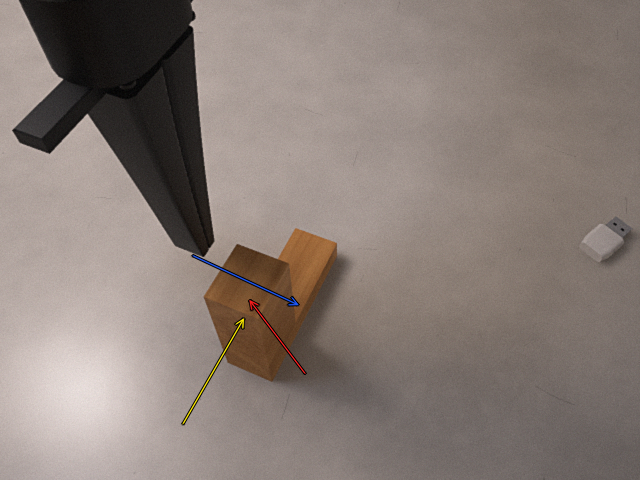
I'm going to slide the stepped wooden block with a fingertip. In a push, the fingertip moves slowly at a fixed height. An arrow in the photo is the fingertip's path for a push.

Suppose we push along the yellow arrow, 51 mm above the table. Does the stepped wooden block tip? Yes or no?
No
